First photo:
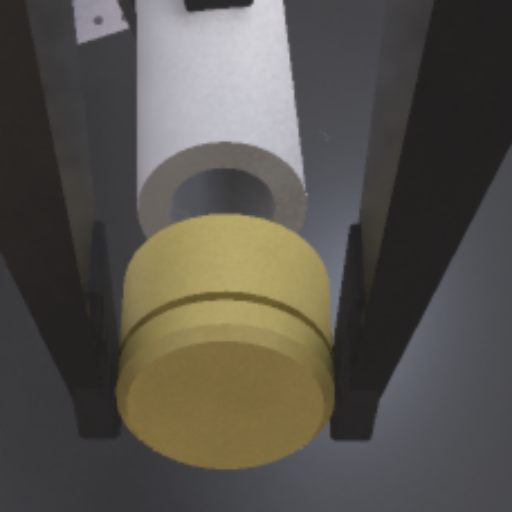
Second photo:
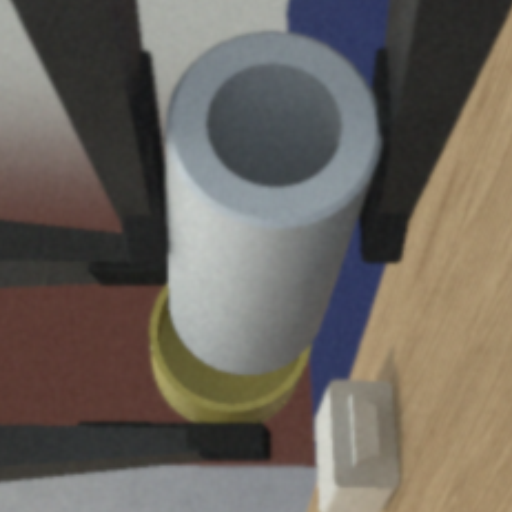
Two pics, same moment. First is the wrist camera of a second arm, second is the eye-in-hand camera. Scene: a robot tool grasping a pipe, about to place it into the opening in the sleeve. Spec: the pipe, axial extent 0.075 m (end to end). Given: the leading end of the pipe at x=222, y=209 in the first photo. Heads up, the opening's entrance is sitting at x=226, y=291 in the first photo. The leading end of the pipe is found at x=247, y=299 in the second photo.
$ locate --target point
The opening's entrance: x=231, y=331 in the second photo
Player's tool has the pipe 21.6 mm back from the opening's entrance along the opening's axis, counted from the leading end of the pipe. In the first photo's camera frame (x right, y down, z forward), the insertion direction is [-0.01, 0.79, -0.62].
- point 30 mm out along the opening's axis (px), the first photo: x=227, y=166
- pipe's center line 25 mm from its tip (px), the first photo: x=216, y=115
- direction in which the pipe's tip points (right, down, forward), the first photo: [0.04, 0.79, -0.62]
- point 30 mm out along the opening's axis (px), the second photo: x=237, y=291
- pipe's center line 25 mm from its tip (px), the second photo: x=254, y=253
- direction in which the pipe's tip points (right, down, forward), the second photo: [-0.04, 0.33, 0.94]
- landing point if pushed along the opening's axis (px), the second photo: x=241, y=327
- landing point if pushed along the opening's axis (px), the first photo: x=221, y=301
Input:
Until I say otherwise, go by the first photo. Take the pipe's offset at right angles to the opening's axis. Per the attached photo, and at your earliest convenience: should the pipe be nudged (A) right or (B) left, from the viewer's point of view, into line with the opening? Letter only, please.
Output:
A
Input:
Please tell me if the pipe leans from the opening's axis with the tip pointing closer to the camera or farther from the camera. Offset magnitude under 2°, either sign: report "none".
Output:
none
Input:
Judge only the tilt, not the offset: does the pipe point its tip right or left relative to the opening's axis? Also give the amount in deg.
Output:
3° right
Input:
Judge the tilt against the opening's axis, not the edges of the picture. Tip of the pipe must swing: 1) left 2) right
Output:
1
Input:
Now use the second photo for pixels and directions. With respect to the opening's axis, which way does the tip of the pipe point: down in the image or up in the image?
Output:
down
